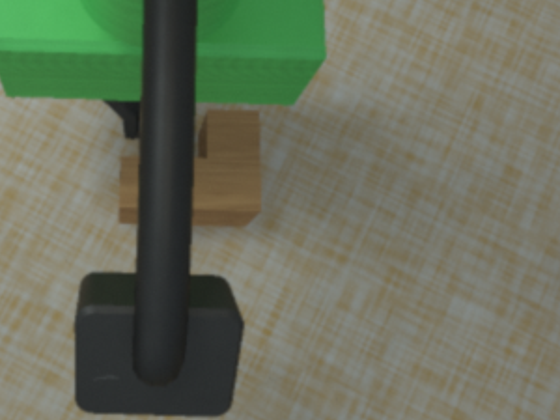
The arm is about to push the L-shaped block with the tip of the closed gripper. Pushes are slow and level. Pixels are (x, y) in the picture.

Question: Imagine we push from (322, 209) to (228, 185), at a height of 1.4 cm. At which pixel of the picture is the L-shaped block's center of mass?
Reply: (197, 180)

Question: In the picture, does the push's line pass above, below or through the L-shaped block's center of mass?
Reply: Through it

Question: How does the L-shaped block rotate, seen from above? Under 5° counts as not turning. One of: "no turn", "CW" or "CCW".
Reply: no turn
